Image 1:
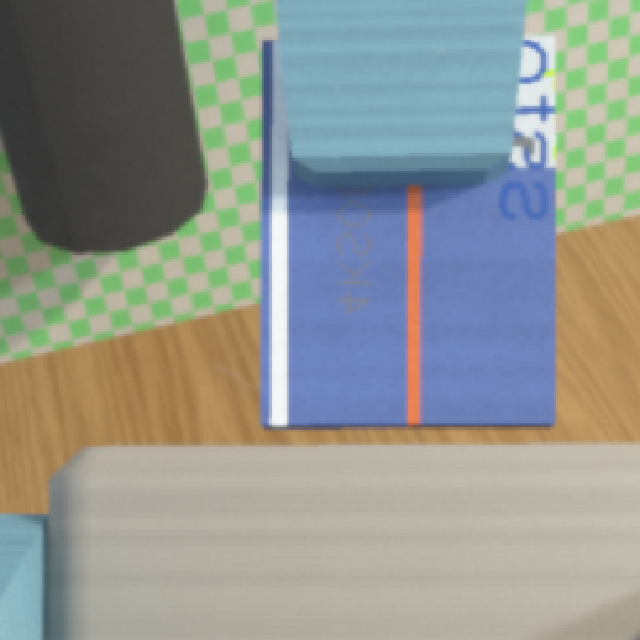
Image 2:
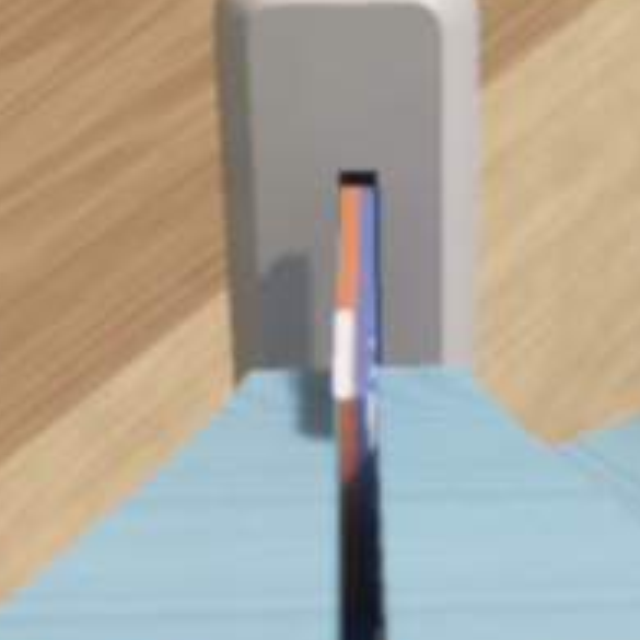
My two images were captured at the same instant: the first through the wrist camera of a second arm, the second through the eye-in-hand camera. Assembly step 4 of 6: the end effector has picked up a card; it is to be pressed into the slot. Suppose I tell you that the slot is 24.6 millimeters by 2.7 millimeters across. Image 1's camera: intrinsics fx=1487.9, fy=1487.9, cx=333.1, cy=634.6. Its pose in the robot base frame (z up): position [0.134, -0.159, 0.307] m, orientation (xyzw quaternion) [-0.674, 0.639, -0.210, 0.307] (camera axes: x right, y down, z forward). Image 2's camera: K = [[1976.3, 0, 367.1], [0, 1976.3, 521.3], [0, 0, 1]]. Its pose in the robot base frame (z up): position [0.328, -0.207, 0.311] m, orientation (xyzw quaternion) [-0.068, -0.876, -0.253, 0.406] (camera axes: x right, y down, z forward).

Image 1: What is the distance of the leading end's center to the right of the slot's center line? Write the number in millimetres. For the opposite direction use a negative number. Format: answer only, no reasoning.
0.1
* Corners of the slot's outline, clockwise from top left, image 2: [338, 171], [377, 170], [383, 484], [346, 484]
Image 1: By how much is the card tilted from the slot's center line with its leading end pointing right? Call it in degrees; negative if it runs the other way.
-0.2
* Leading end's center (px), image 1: [407, 427]
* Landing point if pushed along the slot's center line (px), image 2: [361, 333]
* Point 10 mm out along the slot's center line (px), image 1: [406, 334]
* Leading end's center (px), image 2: [361, 347]
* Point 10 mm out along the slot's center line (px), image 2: [360, 396]
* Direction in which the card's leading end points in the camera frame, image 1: [0.00, 1.00, -0.03]
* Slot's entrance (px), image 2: [361, 334]
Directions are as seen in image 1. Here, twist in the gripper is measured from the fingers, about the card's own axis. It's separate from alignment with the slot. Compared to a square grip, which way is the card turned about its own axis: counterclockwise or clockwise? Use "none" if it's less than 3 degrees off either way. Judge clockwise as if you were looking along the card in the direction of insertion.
none
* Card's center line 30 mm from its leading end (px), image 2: [358, 565]
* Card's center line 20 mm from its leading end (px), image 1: [407, 185]
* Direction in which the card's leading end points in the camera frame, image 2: [0.00, -0.50, 0.87]
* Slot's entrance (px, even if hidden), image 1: [406, 456]
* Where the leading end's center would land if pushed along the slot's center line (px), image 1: [407, 456]
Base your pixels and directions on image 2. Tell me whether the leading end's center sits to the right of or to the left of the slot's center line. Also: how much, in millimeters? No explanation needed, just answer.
0.0 mm
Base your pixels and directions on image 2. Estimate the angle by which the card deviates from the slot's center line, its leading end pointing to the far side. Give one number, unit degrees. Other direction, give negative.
0.2
